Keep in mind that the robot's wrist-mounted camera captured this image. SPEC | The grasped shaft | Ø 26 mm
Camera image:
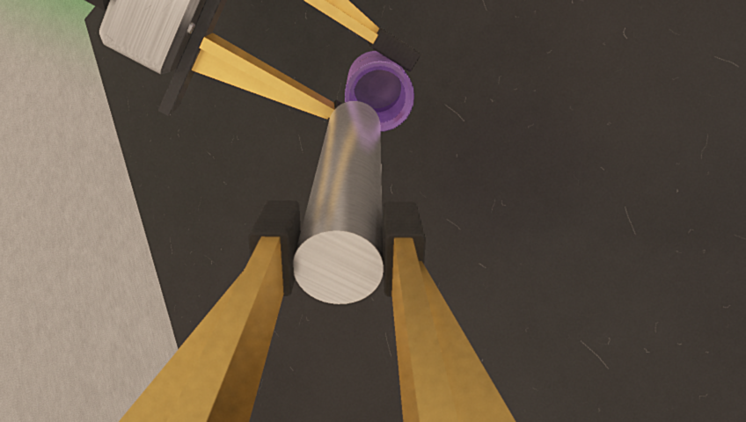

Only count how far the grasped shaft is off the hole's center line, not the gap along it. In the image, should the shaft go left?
No

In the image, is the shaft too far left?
Yes

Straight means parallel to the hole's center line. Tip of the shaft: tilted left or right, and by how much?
Right by 2°

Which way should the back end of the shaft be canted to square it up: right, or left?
It should be canted right.

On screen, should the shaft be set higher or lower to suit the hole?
higher

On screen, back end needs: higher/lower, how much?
Higher, 7°

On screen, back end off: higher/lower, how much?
Lower, 7°
